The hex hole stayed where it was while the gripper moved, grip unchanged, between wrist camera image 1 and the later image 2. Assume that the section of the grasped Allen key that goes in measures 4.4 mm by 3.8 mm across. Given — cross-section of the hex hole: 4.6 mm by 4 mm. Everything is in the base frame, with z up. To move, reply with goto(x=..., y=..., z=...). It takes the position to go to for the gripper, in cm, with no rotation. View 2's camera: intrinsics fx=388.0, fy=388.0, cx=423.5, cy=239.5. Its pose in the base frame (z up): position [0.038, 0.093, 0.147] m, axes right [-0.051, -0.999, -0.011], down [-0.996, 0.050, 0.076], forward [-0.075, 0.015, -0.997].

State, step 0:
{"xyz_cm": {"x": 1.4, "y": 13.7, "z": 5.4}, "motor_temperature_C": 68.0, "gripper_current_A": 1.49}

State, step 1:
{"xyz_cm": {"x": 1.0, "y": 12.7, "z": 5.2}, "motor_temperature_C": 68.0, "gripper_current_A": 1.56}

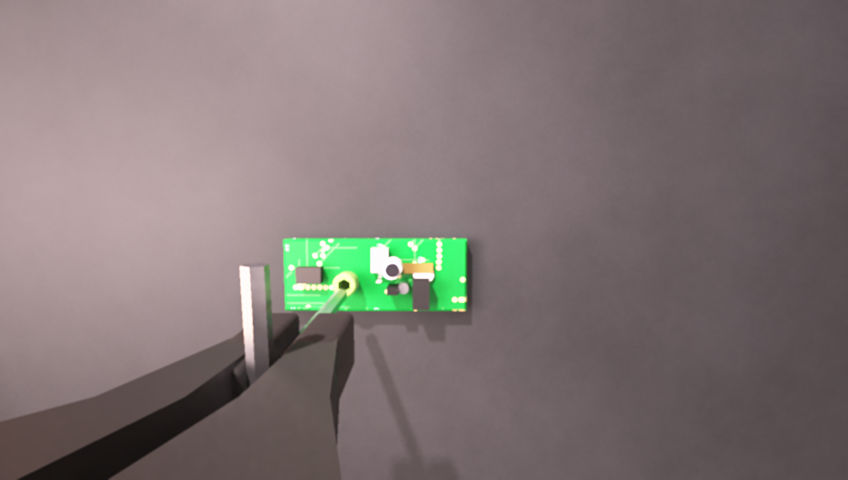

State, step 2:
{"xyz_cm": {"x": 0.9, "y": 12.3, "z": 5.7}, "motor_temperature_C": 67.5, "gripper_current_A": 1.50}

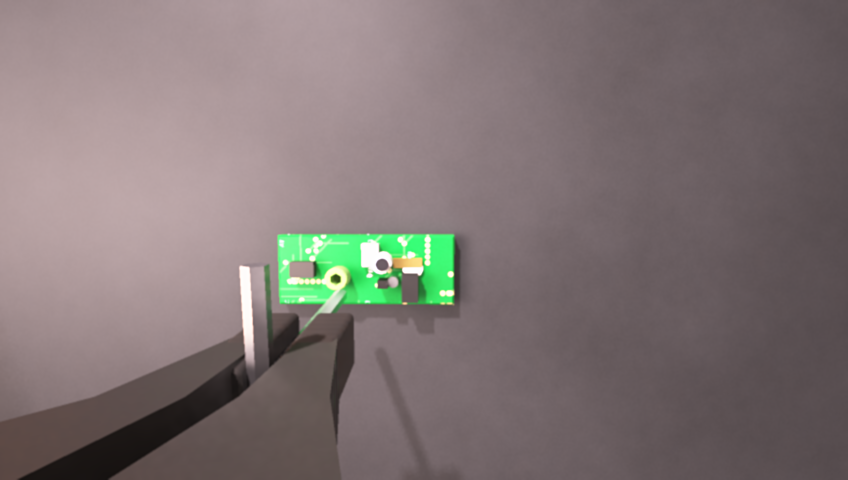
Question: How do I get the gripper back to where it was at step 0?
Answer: goto(x=1.4, y=13.7, z=5.4)

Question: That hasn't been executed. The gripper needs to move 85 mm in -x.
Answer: goto(x=-7.6, y=12.3, z=5.7)
